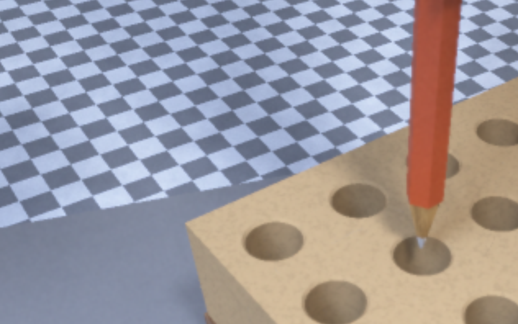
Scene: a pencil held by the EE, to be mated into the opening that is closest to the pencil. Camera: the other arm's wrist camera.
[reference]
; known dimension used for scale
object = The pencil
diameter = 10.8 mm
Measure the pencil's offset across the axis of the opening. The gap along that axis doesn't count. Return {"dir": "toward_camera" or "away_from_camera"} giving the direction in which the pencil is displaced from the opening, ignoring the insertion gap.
{"dir": "away_from_camera"}
